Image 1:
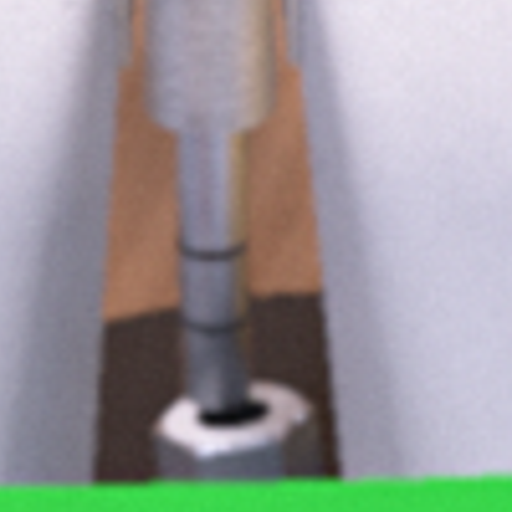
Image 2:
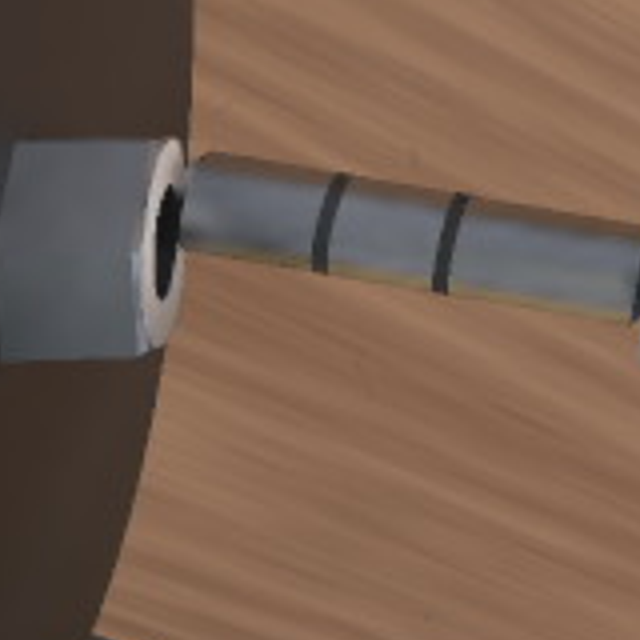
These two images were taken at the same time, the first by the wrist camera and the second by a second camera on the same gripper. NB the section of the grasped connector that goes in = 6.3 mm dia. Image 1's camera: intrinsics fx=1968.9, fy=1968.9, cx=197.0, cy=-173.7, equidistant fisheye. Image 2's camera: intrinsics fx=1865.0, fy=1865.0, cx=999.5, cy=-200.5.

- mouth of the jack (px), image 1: [233, 414]
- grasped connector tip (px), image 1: [216, 398]
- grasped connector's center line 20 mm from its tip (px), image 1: [212, 208]
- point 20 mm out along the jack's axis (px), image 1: [202, 209]
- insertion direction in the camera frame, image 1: [0.14, 0.98, 0.13]
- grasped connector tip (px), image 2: [183, 197]
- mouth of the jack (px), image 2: [165, 242]
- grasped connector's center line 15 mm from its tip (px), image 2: [422, 238]
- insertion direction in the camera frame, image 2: [-0.98, -0.02, -0.21]
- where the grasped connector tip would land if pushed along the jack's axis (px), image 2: [173, 198]
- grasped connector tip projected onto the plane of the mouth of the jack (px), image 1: [216, 404]

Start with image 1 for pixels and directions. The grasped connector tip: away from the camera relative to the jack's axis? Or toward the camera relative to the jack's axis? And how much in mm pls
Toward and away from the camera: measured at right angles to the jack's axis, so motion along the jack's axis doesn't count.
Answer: away, 2.8 mm

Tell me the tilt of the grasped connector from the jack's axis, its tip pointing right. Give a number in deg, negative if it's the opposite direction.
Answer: -6

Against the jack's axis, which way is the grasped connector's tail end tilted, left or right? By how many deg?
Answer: right, 6°

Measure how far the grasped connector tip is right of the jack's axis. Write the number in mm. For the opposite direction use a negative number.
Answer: -1.3

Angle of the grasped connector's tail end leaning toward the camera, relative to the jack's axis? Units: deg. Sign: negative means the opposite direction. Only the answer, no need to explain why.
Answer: 10

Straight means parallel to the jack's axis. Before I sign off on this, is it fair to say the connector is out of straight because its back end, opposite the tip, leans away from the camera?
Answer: No
